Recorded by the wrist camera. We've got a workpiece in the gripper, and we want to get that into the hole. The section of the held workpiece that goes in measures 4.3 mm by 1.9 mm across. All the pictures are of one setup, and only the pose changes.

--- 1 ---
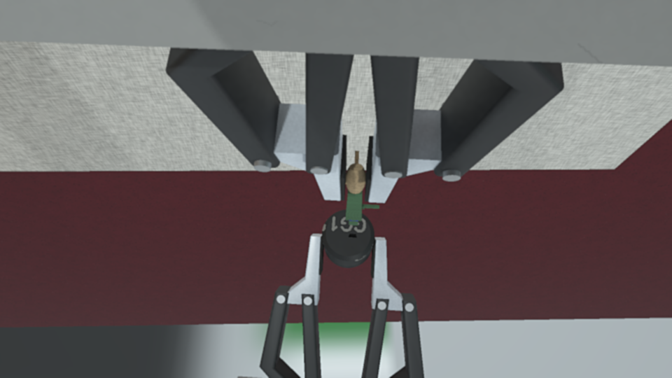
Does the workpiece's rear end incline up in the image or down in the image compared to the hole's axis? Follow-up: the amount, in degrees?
0.0 degrees
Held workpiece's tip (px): (353, 223)
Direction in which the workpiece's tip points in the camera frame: [0.02, 0.33, 0.95]
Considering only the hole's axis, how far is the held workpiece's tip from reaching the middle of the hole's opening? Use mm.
Unclear from nearly end-on: about 23 to 47 mm. A look from the side would help.

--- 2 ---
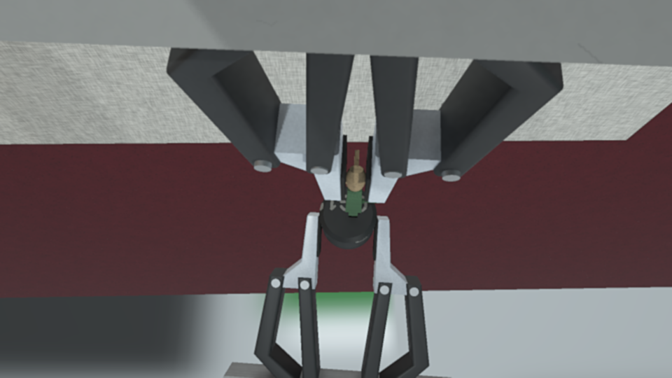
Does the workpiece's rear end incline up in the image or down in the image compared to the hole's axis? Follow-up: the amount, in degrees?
Down, 0.5 degrees
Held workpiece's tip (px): (353, 214)
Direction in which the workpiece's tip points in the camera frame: [0.02, 0.25, 0.97]
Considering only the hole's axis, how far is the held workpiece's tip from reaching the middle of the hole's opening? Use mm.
Unclear from nearly end-on: about 0 to 23 mm. A look from the side would help.

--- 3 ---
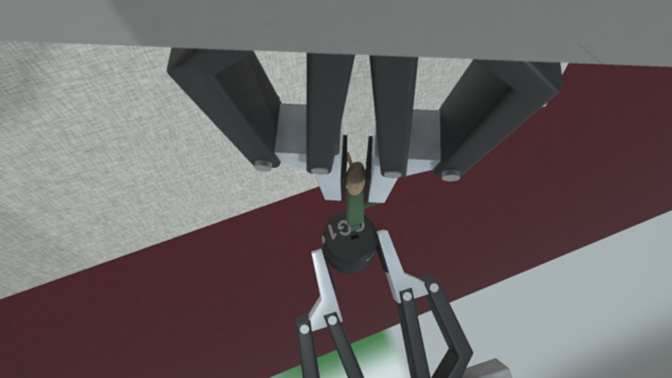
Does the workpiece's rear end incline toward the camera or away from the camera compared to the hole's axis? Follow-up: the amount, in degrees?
Toward, 0.1 degrees
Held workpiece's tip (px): (354, 228)
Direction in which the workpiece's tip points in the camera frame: [0.03, 0.37, 0.93]
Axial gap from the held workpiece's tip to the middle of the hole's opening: 14 mm

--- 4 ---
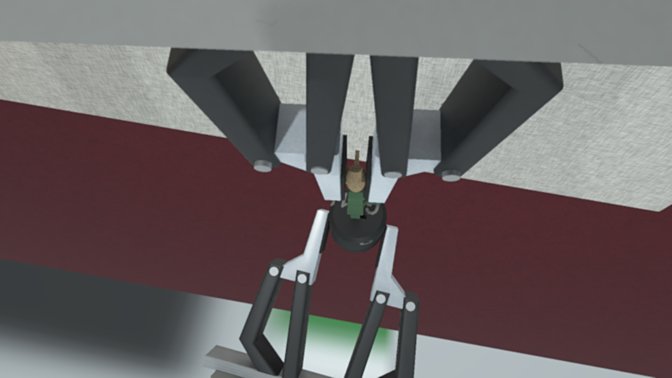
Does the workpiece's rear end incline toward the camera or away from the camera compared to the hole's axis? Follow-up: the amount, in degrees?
Toward, 3.2 degrees
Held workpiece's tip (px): (355, 216)
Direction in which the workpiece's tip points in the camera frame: [0.04, 0.27, 0.96]
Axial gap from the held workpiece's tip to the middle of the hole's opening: 2 mm

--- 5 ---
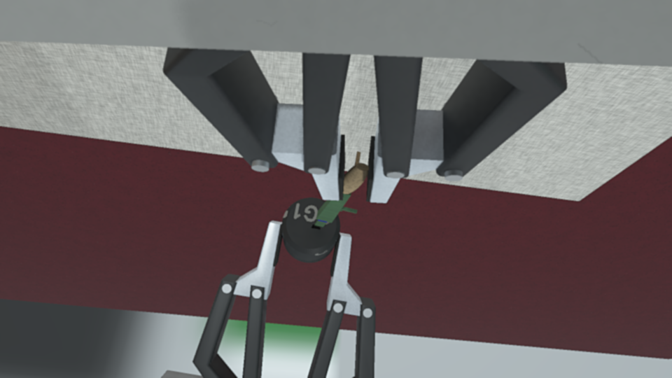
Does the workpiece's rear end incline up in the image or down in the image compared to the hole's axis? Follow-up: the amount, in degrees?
Up, 0.5 degrees
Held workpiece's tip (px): (319, 224)
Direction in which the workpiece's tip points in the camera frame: [-0.23, 0.33, 0.92]
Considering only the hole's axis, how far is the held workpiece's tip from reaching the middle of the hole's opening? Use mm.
Unclear from nearly end-on: about 0 to 23 mm. A look from the side would help.

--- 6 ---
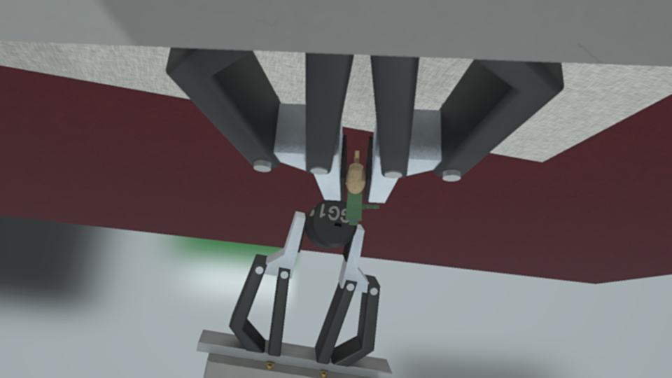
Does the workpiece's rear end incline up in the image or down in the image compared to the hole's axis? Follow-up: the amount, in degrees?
Up, 10.0 degrees
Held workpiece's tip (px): (353, 223)
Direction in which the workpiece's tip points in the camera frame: [0.02, 0.33, 0.95]
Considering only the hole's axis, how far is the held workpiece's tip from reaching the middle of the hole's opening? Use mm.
Unclear from nearly end-on: about 39 to 66 mm. A look from the side would help.

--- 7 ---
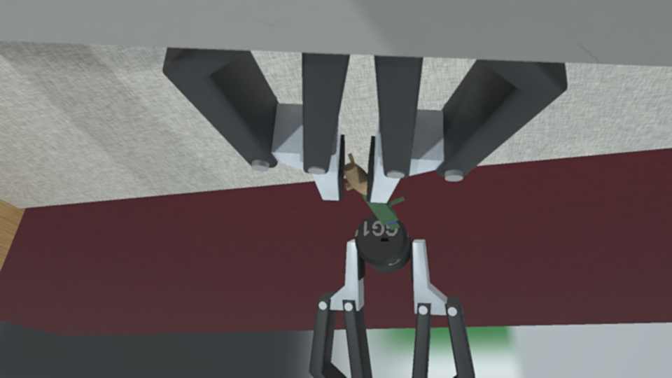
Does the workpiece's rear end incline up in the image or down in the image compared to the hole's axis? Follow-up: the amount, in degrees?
Up, 1.7 degrees
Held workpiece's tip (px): (395, 226)
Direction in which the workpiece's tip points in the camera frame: [0.33, 0.35, 0.88]
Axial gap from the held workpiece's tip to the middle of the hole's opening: 25 mm

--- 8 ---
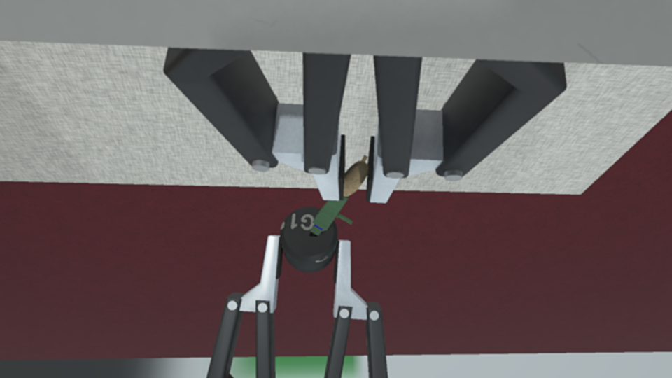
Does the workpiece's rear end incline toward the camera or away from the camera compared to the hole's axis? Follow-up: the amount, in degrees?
Away, 0.1 degrees
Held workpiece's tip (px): (315, 231)
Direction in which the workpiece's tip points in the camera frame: [-0.26, 0.39, 0.89]
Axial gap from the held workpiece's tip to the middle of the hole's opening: 8 mm
